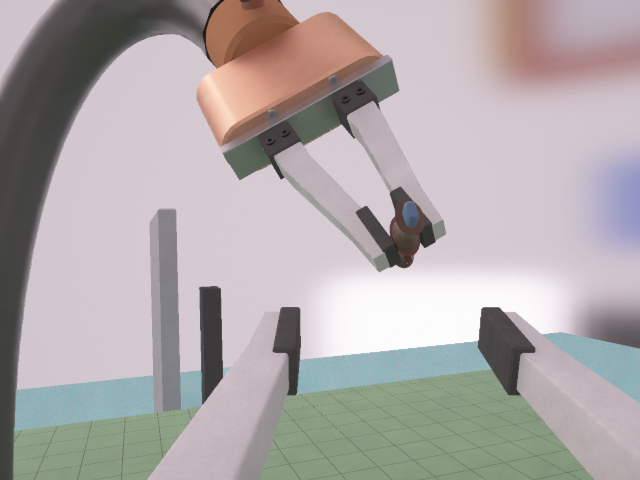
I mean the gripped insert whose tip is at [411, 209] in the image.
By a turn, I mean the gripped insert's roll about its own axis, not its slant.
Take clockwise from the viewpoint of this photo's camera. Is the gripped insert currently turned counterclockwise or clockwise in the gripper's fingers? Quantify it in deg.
clockwise, 13°

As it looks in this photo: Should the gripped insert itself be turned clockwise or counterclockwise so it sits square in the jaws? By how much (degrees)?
counterclockwise, 13°
